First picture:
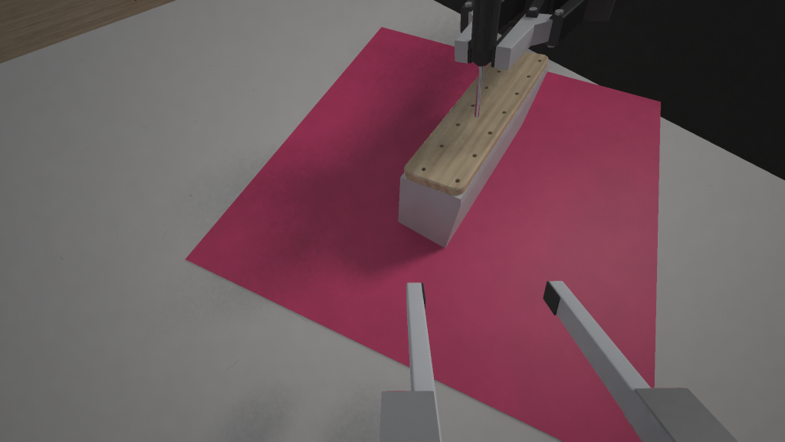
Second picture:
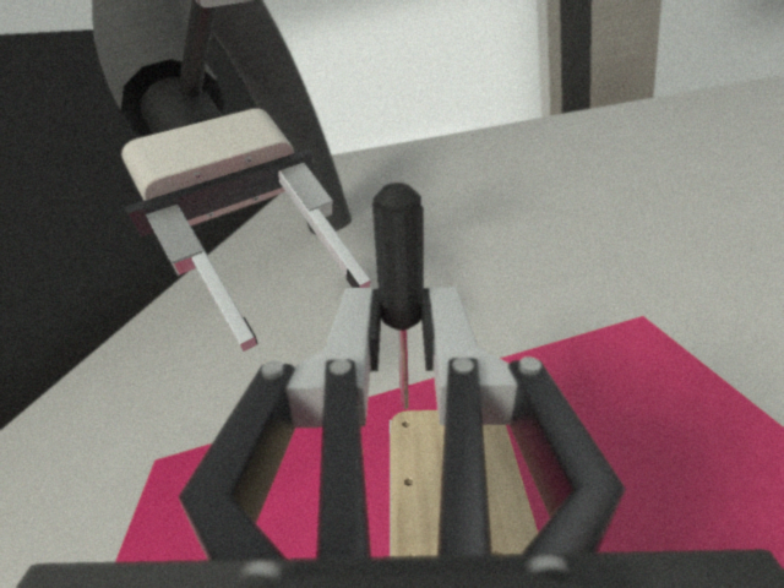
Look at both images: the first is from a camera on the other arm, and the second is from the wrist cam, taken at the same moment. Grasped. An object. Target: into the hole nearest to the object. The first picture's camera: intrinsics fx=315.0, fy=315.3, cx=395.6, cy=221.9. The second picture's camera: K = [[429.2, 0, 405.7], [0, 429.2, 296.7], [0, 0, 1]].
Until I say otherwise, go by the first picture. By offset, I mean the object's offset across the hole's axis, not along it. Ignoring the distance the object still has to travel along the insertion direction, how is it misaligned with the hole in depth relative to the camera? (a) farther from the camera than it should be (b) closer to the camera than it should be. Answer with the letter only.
b
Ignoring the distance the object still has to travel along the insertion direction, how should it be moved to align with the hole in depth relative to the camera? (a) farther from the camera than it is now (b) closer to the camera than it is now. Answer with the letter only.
a
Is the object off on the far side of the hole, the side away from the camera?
No
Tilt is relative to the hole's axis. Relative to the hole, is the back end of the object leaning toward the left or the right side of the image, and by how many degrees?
Toward the right side, 2 degrees
